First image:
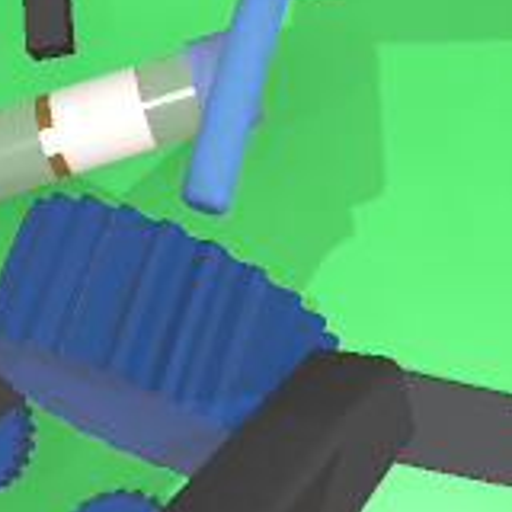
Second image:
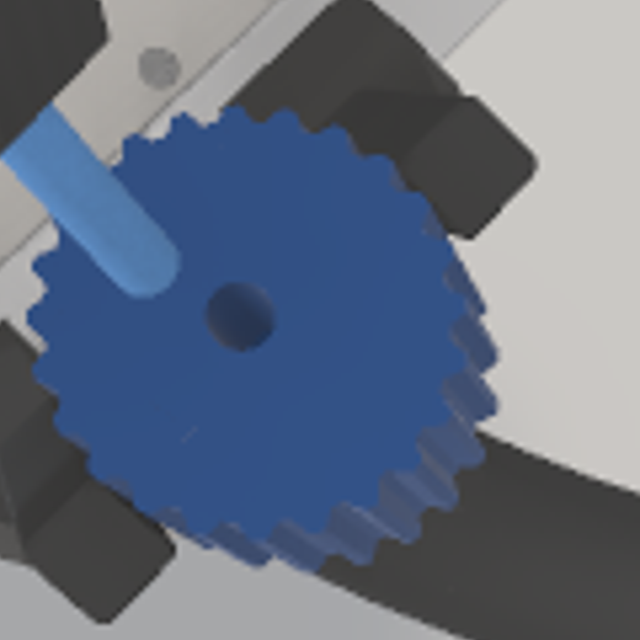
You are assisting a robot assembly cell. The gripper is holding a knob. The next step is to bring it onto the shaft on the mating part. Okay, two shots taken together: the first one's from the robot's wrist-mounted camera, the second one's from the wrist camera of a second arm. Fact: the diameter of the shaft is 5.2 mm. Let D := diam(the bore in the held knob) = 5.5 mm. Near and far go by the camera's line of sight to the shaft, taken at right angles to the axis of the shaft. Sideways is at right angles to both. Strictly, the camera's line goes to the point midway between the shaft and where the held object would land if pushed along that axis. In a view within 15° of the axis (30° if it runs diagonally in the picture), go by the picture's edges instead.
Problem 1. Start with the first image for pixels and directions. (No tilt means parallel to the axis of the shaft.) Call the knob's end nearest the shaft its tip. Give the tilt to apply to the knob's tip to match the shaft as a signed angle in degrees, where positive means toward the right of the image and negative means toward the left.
-7°

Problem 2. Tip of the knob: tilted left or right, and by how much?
Right by 7°

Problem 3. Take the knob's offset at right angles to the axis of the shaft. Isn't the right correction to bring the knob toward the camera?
Yes

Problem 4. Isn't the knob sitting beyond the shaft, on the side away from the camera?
Yes

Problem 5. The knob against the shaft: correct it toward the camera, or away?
toward the camera

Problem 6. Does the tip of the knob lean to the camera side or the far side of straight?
It leans to the far side, by 8°.

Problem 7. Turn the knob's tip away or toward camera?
toward

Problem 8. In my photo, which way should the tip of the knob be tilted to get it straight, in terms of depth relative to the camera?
Toward the camera
